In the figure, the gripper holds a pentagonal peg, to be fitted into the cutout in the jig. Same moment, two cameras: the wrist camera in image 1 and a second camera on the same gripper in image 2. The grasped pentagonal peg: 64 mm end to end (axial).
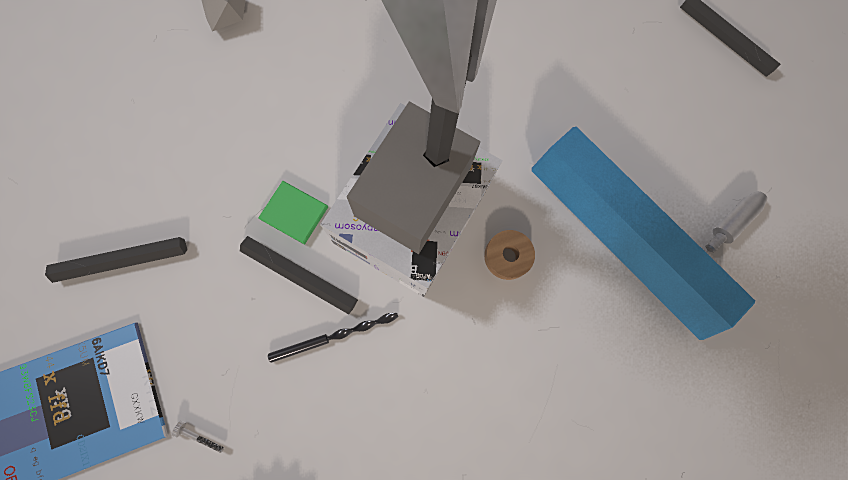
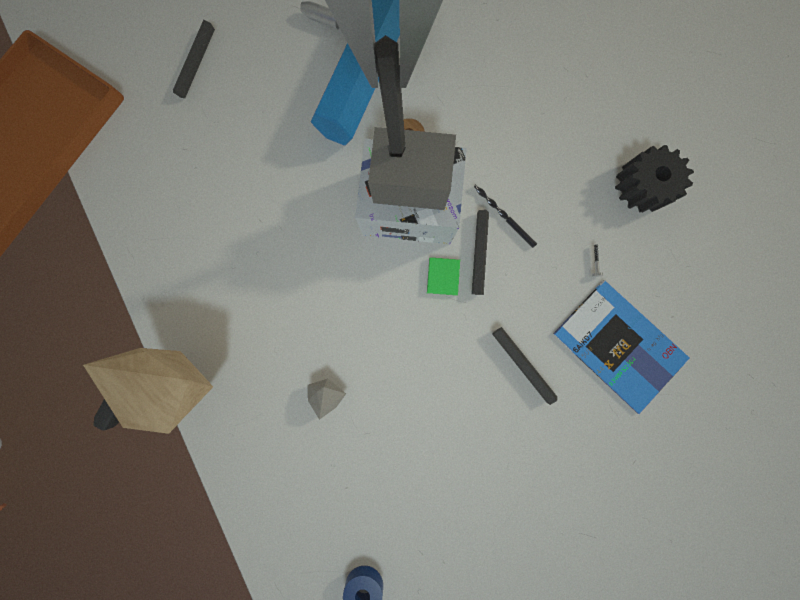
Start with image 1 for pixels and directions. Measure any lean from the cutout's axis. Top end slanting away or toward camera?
away
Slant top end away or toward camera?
toward
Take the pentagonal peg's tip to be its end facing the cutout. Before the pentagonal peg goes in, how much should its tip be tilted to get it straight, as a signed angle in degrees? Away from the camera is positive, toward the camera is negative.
+3°
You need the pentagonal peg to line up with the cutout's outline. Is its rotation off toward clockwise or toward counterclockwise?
It's off toward counterclockwise.
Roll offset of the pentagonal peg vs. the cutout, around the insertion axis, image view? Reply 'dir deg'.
ccw 6
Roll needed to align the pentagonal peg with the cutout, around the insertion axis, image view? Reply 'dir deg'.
cw 6
